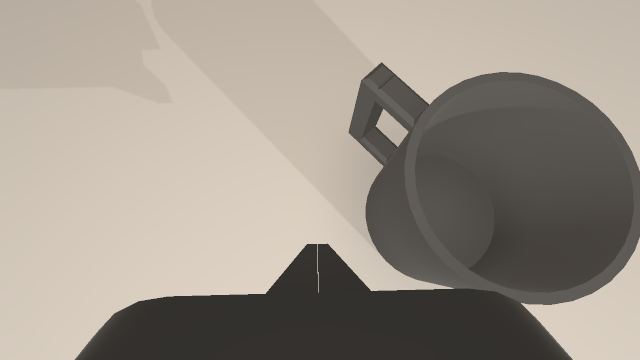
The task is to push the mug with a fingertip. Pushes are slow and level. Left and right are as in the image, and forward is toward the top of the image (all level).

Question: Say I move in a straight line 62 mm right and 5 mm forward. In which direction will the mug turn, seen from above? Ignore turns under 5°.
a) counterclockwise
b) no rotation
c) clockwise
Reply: a

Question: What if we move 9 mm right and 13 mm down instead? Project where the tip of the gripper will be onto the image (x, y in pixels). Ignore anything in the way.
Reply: (338, 251)

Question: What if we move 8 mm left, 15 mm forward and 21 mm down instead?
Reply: (300, 218)
